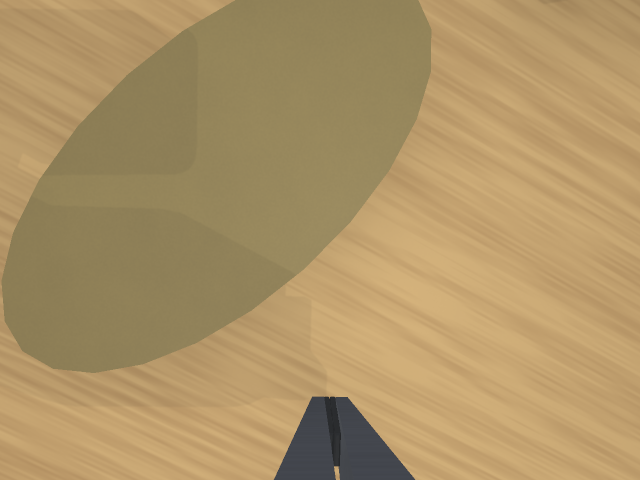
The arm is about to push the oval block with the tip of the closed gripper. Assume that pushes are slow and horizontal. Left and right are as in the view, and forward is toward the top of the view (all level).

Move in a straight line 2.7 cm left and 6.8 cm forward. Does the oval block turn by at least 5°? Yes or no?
No

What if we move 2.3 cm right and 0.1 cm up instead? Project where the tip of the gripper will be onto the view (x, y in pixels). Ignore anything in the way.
[391, 409]
